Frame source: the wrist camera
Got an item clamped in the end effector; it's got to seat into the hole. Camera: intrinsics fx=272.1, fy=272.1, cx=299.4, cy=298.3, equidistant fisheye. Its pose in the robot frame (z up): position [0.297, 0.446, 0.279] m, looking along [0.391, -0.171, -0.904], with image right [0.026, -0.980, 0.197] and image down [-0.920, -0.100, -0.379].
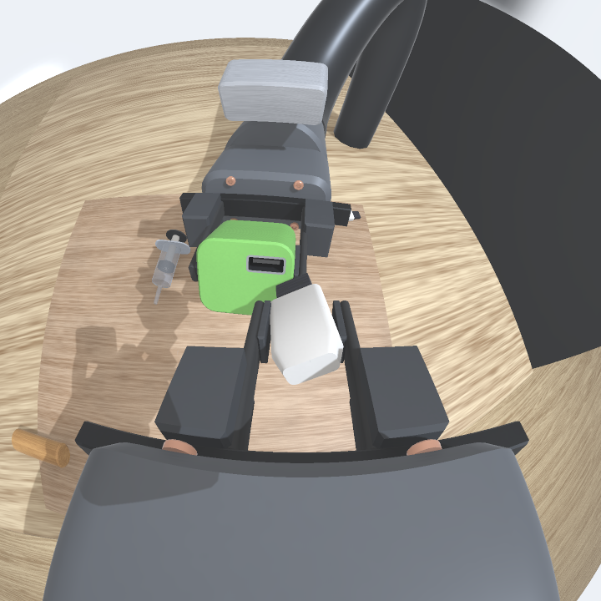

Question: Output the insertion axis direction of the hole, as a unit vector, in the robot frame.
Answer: [0.79, -0.10, -0.60]
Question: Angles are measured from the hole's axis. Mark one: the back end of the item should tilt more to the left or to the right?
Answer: left
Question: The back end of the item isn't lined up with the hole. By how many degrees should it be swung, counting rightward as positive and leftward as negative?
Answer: -7°
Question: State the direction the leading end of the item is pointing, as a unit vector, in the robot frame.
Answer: [0.79, 0.01, -0.61]
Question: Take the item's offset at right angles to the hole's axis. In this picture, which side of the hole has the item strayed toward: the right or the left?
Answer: It has strayed toward the right.
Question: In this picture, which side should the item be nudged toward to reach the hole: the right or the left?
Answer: It should be nudged toward the left.
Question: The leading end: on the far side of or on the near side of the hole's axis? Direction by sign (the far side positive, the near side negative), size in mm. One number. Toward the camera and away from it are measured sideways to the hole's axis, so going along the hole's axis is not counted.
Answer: +4.0
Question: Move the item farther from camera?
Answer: No
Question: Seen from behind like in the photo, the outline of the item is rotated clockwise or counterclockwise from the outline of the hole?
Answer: counterclockwise
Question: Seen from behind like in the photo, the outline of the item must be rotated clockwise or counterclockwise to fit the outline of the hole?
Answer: clockwise
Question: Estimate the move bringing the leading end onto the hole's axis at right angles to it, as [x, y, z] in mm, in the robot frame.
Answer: [3.3, 10.6, 2.6]
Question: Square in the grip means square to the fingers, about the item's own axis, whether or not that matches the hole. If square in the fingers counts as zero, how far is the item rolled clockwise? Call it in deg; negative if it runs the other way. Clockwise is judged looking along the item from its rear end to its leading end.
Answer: -21
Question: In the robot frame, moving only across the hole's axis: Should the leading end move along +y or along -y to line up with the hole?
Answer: +y
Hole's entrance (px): x=265, y=264
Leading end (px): x=293, y=284
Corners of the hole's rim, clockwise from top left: x=248, y=256, x=284, y=259, x=283, y=272, x=248, y=269
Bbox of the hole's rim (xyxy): [248, 256, 284, 272]
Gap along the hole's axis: 3.6 mm
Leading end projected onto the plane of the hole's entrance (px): x=293, y=279
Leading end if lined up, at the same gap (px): x=264, y=268
